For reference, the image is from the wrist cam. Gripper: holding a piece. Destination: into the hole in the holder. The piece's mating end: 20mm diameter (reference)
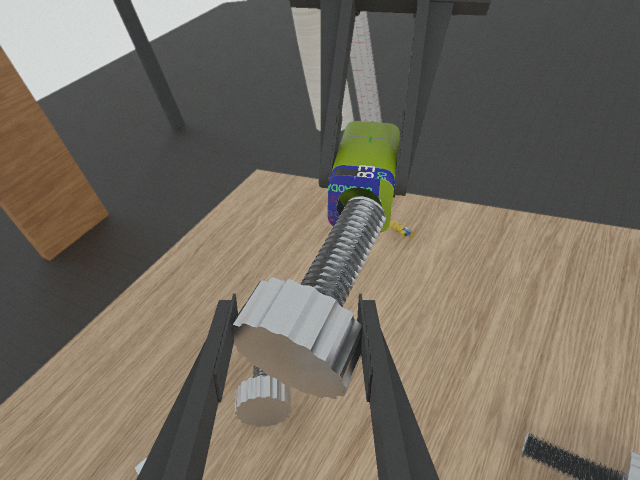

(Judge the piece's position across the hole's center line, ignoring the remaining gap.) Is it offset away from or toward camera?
Toward

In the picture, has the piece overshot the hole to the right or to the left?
It has overshot to the right.

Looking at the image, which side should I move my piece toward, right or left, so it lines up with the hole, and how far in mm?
Left, 3.8 mm

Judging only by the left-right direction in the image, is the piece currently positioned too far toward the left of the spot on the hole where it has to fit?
No

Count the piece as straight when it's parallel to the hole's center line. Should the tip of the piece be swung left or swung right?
It should be swung left.

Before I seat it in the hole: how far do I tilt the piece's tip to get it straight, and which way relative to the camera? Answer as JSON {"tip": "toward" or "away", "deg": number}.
{"tip": "away", "deg": 13}
